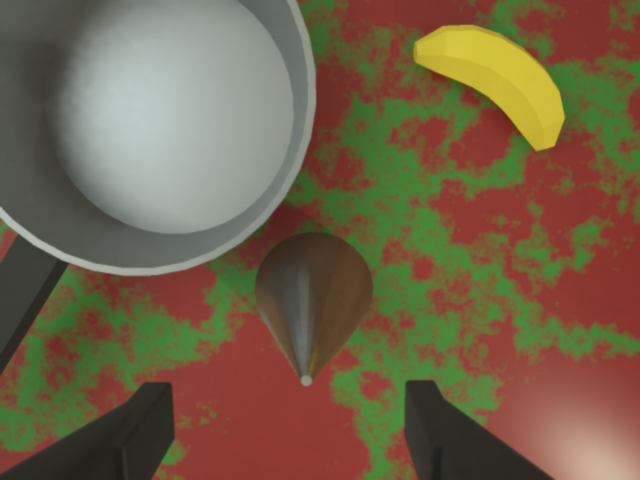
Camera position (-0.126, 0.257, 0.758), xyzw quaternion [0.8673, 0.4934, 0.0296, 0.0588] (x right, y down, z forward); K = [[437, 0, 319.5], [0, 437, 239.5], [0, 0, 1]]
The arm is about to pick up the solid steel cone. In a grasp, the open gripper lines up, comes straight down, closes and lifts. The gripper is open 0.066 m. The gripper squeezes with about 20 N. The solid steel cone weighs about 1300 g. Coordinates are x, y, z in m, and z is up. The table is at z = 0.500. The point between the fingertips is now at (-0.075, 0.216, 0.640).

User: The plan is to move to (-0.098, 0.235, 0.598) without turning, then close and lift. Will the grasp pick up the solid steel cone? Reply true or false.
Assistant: false

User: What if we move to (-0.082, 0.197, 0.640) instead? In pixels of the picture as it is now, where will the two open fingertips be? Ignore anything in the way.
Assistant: (106, 424) and (335, 423)

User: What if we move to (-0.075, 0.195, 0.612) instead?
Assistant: (150, 399) and (336, 397)

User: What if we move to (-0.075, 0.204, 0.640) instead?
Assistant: (141, 429) and (369, 428)

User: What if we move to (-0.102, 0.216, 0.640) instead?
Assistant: (121, 333) and (356, 331)

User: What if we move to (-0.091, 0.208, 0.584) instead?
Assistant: (183, 318) and (343, 317)

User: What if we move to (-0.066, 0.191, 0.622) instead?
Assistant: (145, 440) and (342, 439)
